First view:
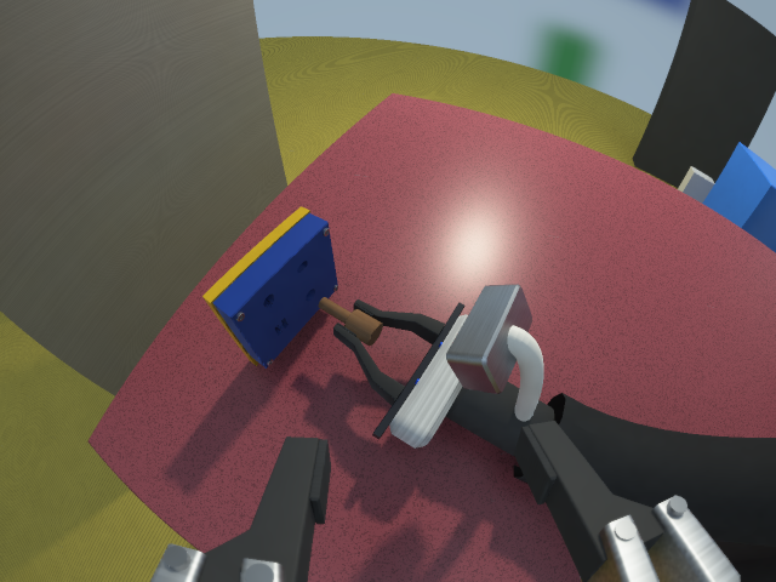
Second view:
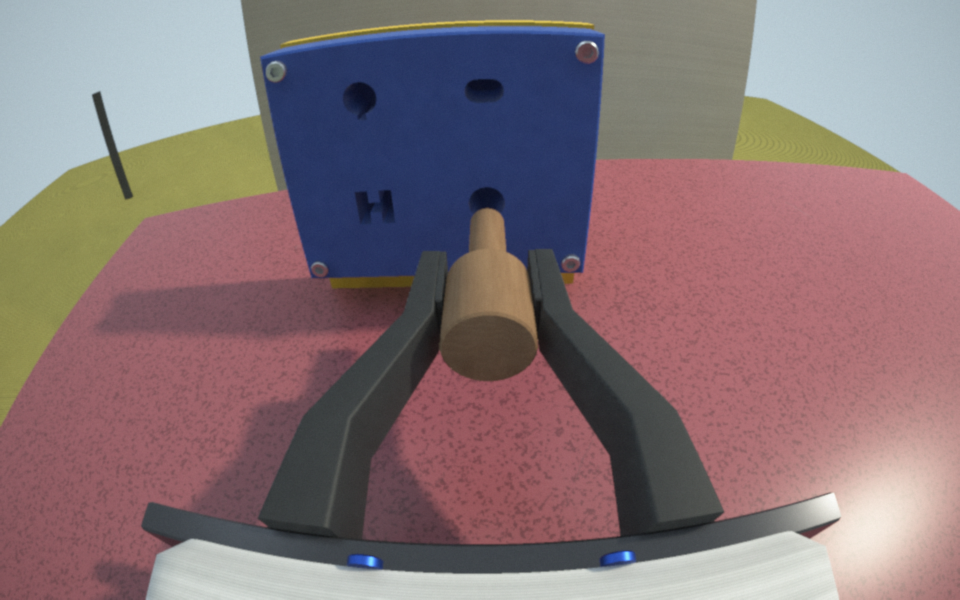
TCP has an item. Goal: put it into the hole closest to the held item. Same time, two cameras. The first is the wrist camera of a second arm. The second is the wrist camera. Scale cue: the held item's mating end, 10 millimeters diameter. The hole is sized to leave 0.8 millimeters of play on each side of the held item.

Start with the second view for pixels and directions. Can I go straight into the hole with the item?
Yes. It's lined up and straight, so push it straight in.
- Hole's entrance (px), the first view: x=310, y=295
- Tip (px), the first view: x=322, y=302
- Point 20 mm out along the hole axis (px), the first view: x=329, y=306
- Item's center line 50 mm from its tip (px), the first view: x=373, y=333
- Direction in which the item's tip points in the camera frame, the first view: [-0.83, -0.45, 0.34]
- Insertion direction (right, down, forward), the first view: [-0.83, -0.44, 0.33]
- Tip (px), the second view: x=487, y=223
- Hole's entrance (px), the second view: x=486, y=203
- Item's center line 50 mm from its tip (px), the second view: x=488, y=342
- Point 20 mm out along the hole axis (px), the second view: x=487, y=235
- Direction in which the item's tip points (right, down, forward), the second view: [0.01, -0.62, 0.79]
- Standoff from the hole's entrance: 12.5 mm
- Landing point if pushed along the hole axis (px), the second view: x=486, y=204
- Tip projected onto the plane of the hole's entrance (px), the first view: x=310, y=295
